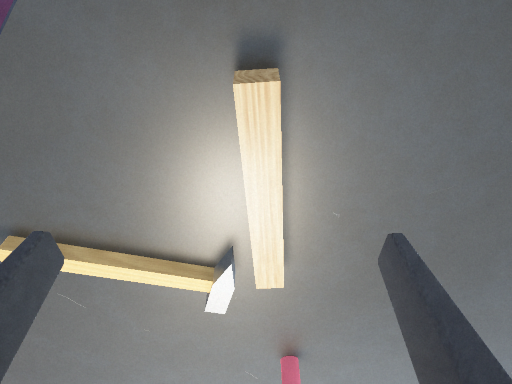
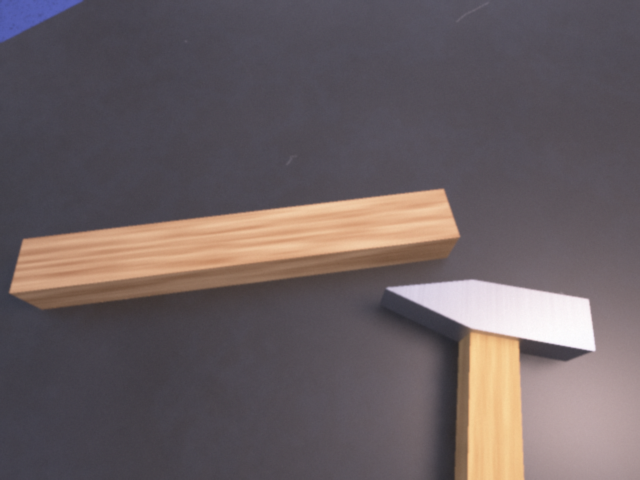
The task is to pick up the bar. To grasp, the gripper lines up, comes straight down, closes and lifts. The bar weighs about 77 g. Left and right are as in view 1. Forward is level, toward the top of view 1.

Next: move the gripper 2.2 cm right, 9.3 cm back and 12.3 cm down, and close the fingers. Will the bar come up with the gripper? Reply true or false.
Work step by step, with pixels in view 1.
Open fingertips: (204, 205) and (332, 206)
Their height above the table: 1.6 cm
Way in: clear.
The fingers overlap it by 0.7 cm from their tips.
Width at the pads: 2.8 cm
Once gripped, the pads press on it head-on.
Weight: about 77 g
Center of mass: (264, 202), 0.1 cm horizontally from the middle of where it's gripped
The pads can hold that.
Answer: true
